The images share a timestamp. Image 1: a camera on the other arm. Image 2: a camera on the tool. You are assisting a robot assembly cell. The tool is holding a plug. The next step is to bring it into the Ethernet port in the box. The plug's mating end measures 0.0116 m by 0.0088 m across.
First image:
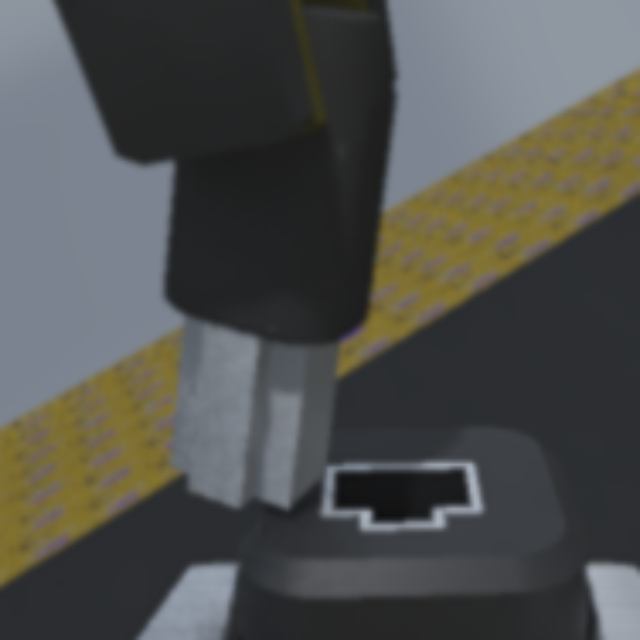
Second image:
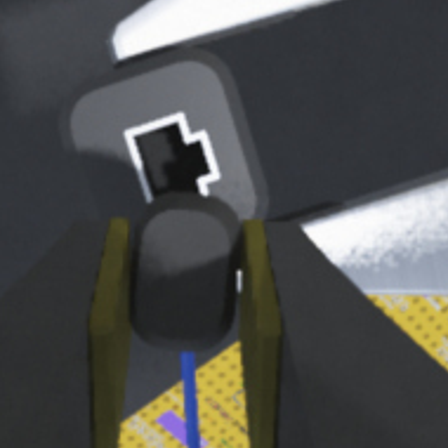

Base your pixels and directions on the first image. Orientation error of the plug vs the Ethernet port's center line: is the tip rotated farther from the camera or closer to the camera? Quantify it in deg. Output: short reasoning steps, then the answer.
If it were straight, the plug would be seen about 62° from end-on
It's seen about 60° from end-on
Its rear end leans 62 - 60 = 2° closer to the camera, so its tip points farther from the camera
So: farther, 2°

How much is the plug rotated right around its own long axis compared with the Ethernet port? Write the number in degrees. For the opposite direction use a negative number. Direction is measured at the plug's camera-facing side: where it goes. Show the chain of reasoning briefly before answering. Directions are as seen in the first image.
Across its tip, its midline runs from [191, 453] to [307, 493]
Matched to the Ethernet port, that would run from [181, 465] to [314, 479]
So it's rolled about 24° left
So: -24

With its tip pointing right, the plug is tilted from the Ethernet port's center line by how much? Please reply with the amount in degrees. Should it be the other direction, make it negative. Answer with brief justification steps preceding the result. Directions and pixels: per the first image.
Tip at [248, 472]
20 mm back along its center line: [271, 253]
If it were straight, that would be at [239, 251]
The difference has a component of 32.9 px right
At about 12.12 px/mm, that's 32.9 / 12.12 = 2.7 mm
Its rear end leans asin(2.7 / 20) = 8° that way, so its tip points left
So: -8

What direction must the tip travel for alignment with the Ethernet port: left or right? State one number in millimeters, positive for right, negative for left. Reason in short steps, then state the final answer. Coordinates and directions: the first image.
Tip at [248, 472], Ethernet port at [401, 488]
Gap along the axis ≈ 1.6 mm
Pushed straight in, it lands at [248, 489]
Its miss has a component of 152.6 px left
Scale that way ≈ 11.5 px/mm
Offset = 152.6 / 11.5 = 13.3 mm
So: 13.3
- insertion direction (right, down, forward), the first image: [0.01, 0.98, 0.19]
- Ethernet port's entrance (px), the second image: [168, 168]
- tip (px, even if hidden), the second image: [195, 261]
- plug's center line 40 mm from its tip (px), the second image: [182, 275]
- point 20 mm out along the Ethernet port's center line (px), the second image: [163, 182]
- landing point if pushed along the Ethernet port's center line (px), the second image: [195, 259]
